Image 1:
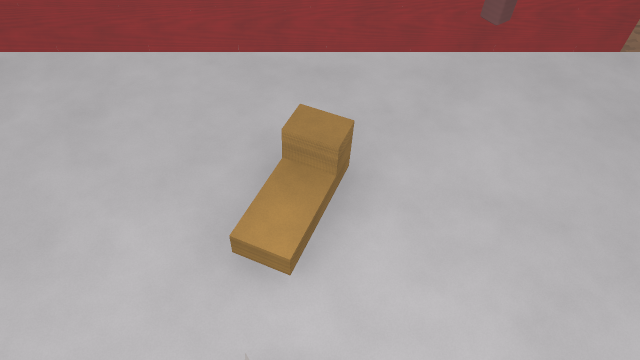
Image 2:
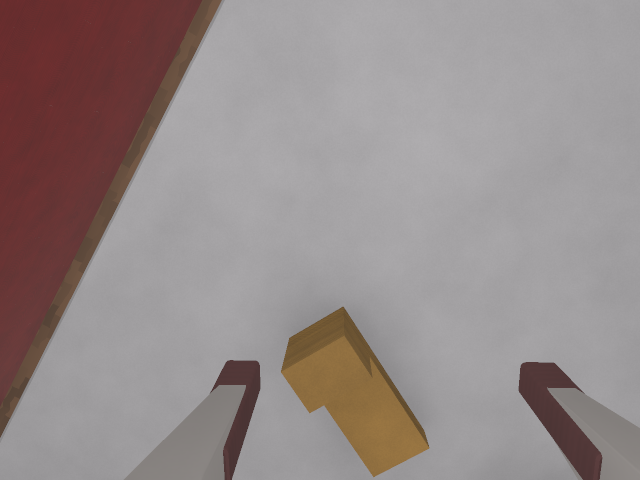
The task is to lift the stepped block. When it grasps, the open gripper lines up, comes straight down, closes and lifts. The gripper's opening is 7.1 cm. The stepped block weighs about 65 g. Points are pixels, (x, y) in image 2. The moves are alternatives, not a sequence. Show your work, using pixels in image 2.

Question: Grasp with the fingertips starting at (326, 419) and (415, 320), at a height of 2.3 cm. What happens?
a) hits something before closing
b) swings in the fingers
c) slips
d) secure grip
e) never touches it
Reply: Way in: clear.
The fingers overlap it by 1.3 cm from their tips.
They meet a corner or a slope.
That's too steep for friction to hold.
Answer: c

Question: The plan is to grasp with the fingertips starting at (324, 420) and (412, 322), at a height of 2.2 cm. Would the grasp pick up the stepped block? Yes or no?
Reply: Way in: clear.
The fingers overlap it by 1.8 cm from their tips.
They only catch its edge, so the first finger pushes it aside.
Answer: No
